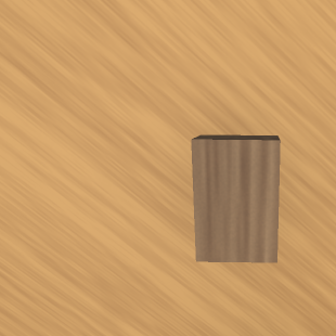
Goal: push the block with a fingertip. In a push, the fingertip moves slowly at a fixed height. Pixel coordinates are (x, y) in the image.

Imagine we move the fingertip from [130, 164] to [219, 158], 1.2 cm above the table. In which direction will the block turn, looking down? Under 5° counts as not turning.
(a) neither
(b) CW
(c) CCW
b

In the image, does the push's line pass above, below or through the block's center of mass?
Above it

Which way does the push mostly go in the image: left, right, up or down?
right
